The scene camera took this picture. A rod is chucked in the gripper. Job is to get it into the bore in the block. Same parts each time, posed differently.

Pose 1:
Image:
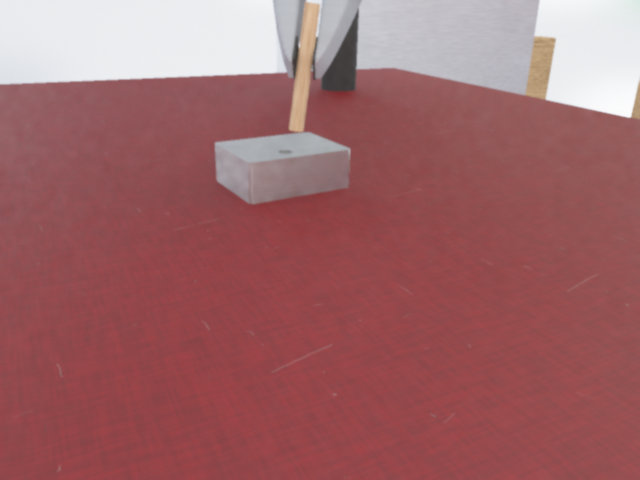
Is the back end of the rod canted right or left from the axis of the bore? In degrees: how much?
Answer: Right, 7°

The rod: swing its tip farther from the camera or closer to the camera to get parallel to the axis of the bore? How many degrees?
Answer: Farther, 1°
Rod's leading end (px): (296, 129)
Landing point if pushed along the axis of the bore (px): (296, 151)
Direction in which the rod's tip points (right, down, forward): [-0.15, 0.92, 0.37]
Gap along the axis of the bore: 15 mm

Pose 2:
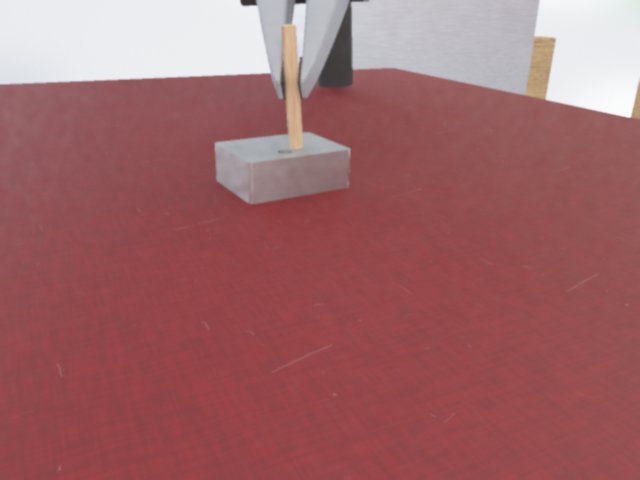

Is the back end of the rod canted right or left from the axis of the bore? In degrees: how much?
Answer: Left, 4°

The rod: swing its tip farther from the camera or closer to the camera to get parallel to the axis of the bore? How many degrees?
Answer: Closer, 3°
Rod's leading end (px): (296, 147)
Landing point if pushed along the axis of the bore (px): (296, 147)
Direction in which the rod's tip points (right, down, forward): [0.04, 0.90, 0.44]
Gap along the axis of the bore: 1 mm

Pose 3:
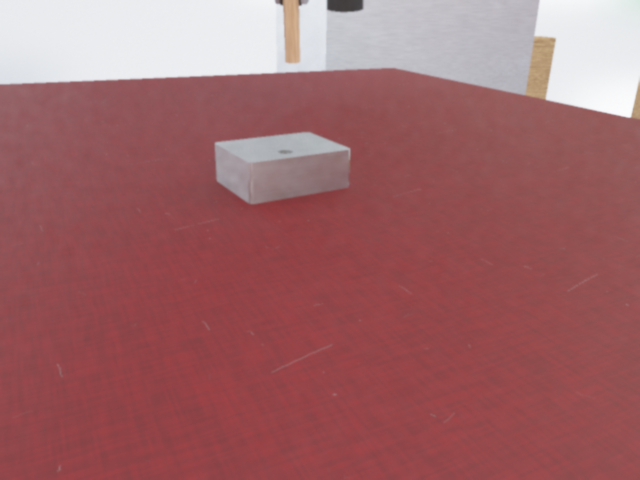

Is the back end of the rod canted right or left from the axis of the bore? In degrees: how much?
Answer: Left, 2°

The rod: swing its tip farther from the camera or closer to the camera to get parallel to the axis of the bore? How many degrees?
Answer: Closer, 8°
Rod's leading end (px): (292, 61)
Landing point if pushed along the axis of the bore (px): (292, 153)
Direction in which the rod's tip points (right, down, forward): [0.01, 0.85, 0.53]
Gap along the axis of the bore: 62 mm
